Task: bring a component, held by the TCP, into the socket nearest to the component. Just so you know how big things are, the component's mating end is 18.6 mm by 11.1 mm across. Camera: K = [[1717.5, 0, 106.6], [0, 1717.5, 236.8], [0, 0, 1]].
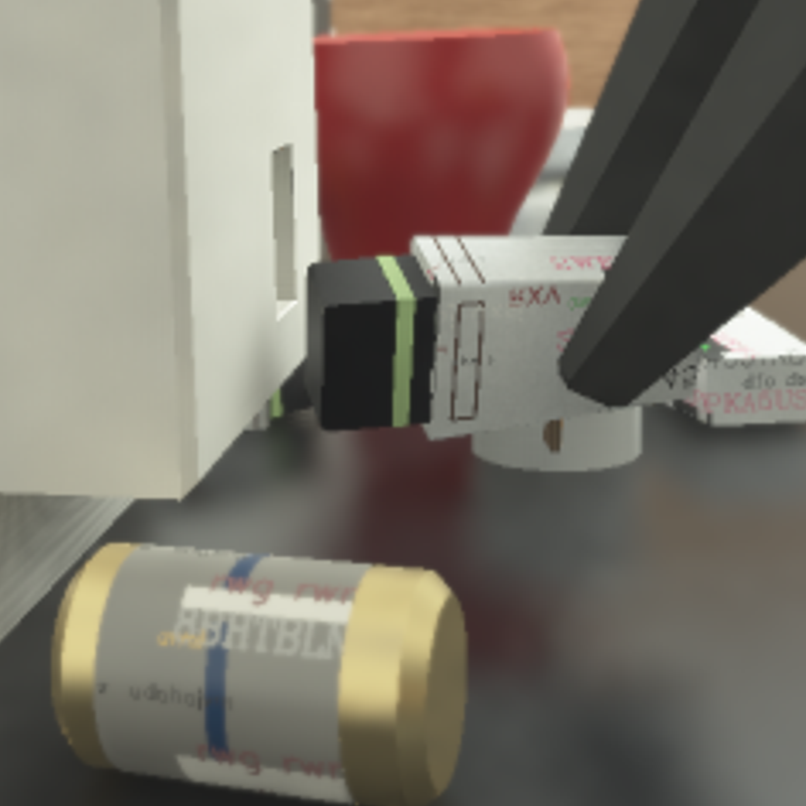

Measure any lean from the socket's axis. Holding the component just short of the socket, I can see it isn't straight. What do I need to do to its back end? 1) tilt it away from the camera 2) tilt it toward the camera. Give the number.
2

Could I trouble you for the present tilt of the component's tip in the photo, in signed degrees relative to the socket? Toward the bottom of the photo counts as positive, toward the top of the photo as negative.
+4.7°

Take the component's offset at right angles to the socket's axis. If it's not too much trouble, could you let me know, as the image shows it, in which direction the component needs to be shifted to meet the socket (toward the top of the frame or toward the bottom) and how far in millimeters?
Toward the top of the frame, 15.2 mm
